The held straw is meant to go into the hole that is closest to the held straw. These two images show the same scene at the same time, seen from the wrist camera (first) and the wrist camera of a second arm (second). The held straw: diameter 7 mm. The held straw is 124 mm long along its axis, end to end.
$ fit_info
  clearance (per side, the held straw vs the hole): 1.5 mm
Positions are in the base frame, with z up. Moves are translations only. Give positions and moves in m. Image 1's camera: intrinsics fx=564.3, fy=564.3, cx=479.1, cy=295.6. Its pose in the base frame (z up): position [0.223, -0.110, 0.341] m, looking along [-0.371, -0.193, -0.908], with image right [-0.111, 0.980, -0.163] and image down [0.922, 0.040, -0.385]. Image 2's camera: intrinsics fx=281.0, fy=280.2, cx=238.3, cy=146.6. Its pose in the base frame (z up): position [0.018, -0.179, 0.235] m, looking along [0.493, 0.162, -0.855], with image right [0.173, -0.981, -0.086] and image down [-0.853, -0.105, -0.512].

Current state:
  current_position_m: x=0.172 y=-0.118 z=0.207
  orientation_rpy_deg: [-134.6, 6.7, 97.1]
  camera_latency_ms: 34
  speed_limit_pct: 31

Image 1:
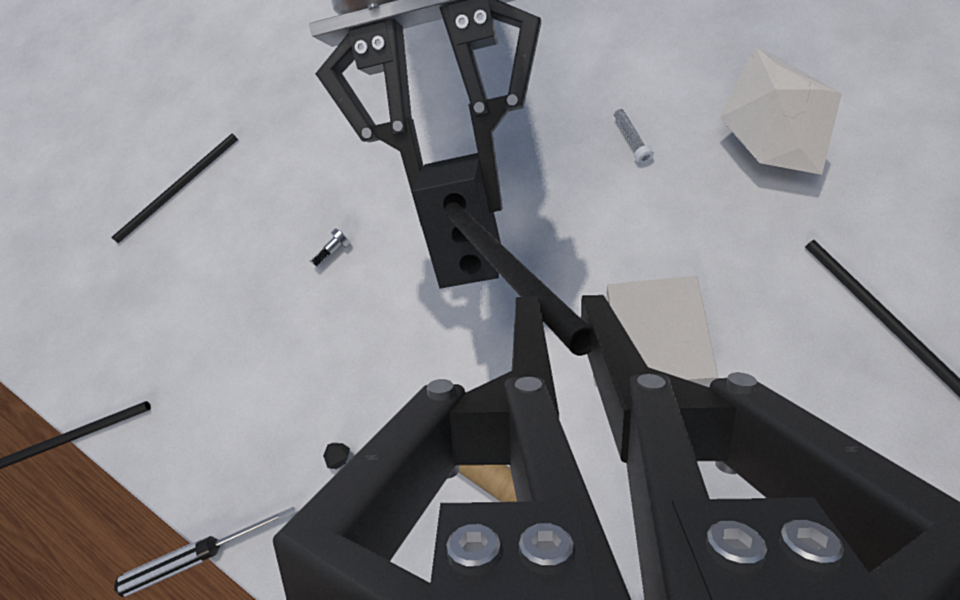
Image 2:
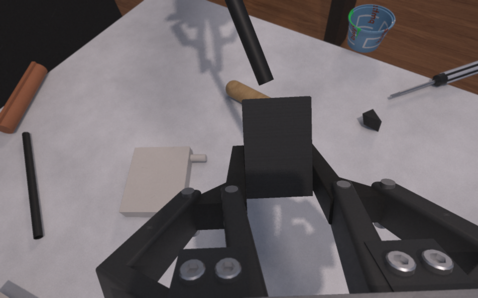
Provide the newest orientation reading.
[-134.6, 6.7, 97.1]
